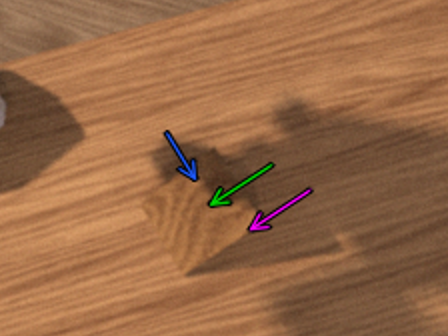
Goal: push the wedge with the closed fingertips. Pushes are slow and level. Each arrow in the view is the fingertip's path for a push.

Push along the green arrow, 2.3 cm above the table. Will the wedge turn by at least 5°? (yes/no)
no
